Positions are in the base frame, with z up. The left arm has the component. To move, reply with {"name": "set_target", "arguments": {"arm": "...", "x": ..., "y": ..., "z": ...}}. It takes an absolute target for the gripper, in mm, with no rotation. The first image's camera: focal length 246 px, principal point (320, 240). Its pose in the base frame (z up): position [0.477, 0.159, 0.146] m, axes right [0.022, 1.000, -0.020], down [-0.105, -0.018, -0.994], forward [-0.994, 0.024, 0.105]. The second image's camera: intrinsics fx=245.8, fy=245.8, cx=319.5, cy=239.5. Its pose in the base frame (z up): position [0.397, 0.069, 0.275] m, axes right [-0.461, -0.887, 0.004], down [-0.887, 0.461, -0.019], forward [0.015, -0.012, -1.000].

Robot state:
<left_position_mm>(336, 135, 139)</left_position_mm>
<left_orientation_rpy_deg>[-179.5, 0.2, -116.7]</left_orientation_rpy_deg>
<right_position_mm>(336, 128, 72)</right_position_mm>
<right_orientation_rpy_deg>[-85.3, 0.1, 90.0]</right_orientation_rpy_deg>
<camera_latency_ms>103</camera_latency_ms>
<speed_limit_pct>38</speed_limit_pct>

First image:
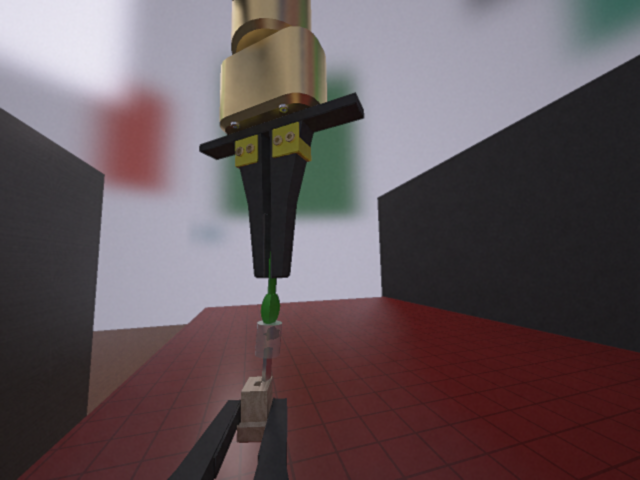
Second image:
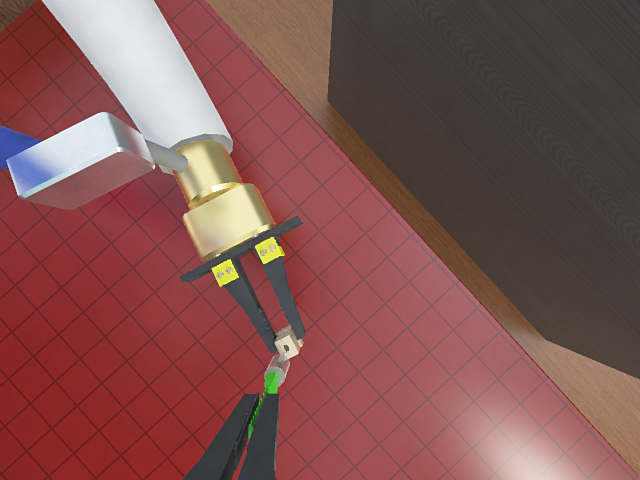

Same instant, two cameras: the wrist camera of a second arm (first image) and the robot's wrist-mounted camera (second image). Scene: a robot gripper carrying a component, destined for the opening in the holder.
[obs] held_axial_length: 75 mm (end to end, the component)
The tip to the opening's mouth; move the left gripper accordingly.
{"name": "set_target", "arguments": {"arm": "left", "x": 339, "y": 131, "z": 139}}

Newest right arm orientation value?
[-85.3, 0.1, 90.0]
